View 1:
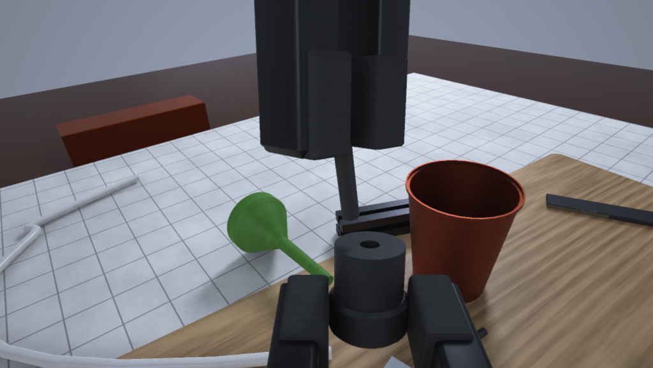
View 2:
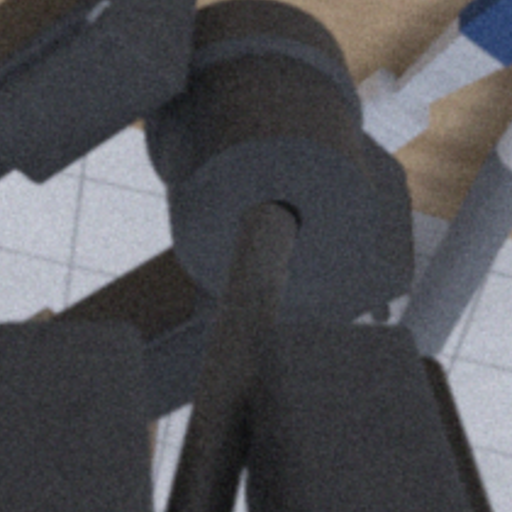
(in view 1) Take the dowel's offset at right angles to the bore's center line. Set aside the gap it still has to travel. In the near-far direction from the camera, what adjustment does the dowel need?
Move it nearer the camera.
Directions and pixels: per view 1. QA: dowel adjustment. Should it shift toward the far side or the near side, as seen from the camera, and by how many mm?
Near side, 2 mm
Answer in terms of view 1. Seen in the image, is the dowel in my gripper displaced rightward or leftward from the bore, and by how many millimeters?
Leftward, 5 mm
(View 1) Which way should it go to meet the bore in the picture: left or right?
Right
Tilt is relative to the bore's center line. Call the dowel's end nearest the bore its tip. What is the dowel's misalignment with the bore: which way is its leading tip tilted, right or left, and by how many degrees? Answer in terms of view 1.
Right, 6 degrees
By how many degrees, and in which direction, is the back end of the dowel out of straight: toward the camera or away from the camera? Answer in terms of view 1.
17°, toward the camera
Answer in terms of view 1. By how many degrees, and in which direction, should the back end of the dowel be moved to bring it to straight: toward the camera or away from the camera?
17°, away from the camera
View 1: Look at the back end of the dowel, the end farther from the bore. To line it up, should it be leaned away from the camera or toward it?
Away
